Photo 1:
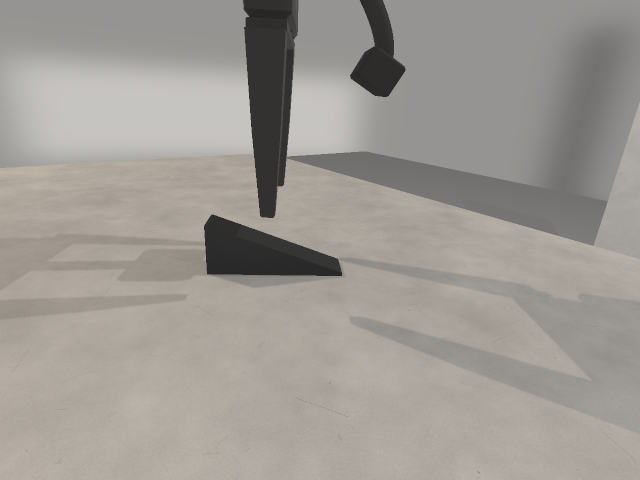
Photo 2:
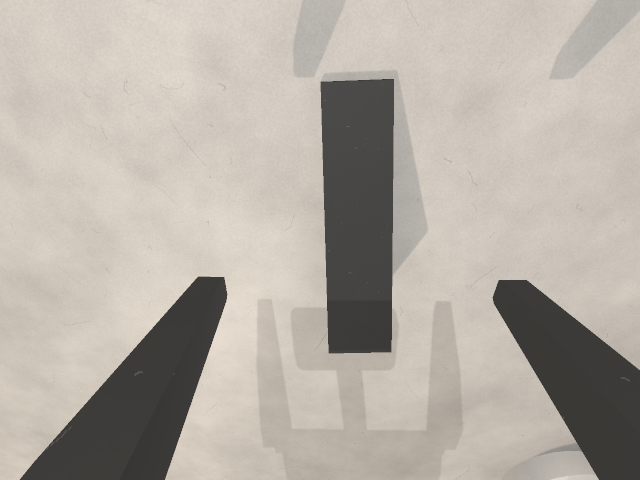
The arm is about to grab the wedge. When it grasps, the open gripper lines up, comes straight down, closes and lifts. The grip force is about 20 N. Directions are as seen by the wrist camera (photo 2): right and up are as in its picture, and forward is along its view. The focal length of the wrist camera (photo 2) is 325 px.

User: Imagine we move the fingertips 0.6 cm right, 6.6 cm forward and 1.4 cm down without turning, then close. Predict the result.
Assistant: It's held firmly, and lifts cleanly.

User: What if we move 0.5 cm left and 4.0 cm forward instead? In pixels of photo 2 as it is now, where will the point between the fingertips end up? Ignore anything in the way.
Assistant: [339, 274]

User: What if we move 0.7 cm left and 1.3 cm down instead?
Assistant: [339, 327]

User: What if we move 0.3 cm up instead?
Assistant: [360, 277]

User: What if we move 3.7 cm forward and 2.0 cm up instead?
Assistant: [349, 229]
